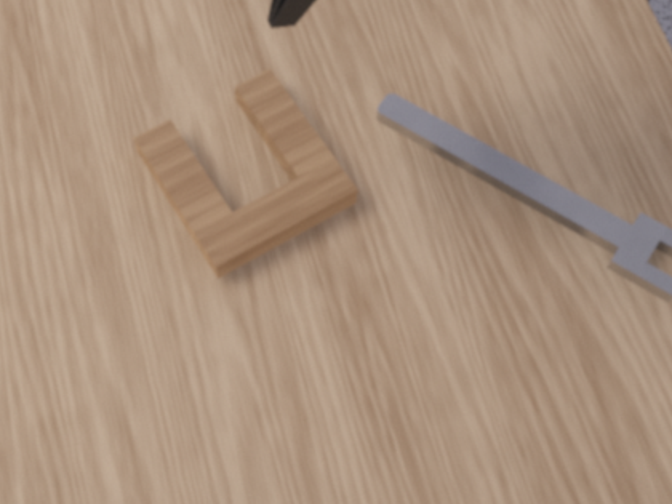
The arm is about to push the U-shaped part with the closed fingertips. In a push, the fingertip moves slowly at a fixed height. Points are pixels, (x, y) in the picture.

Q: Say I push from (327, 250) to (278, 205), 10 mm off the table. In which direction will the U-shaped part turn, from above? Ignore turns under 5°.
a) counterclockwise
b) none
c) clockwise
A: b
